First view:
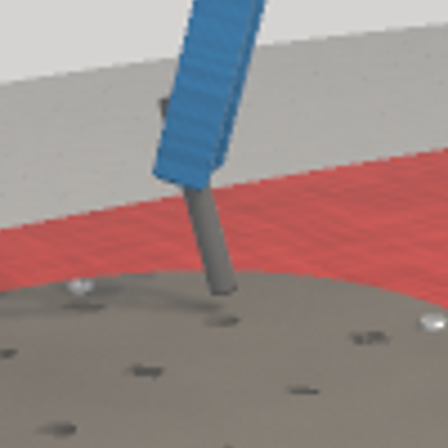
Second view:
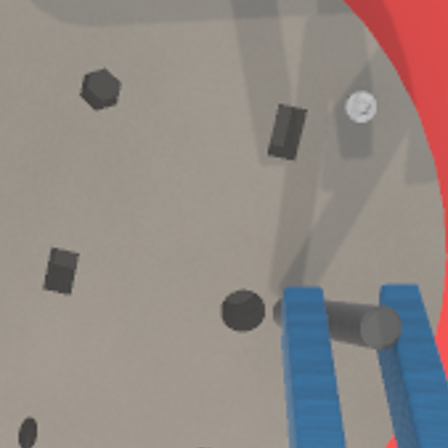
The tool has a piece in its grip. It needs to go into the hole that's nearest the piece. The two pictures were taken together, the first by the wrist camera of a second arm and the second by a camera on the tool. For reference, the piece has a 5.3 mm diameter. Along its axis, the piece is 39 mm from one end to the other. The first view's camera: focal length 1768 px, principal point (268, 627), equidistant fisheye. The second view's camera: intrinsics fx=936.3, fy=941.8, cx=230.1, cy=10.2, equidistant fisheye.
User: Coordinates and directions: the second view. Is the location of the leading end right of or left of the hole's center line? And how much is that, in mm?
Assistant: 7 mm right

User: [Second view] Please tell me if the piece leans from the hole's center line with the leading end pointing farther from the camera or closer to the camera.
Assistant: farther

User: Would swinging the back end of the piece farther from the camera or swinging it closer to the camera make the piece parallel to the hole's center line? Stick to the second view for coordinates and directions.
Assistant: farther

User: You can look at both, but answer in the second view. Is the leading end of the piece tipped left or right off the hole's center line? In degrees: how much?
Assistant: 14° left

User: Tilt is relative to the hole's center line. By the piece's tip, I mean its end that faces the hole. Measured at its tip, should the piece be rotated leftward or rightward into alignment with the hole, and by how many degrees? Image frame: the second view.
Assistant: Rightward, 14°
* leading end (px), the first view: (225, 293)
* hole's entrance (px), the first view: (220, 321)
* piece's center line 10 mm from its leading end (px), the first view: (211, 242)
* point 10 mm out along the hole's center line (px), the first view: (218, 269)
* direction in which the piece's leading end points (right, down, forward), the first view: [0.26, 0.93, 0.25]
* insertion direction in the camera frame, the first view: [0.03, 0.88, 0.46]
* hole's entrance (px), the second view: (243, 311)
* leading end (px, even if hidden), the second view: (287, 313)
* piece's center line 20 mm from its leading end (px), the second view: (330, 320)
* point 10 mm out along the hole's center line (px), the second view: (248, 332)
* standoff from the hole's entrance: 3 mm
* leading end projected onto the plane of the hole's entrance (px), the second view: (285, 306)
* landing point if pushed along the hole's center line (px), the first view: (225, 310)

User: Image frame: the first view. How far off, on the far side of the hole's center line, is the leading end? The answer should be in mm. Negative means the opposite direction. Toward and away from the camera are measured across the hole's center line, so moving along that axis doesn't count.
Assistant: 7
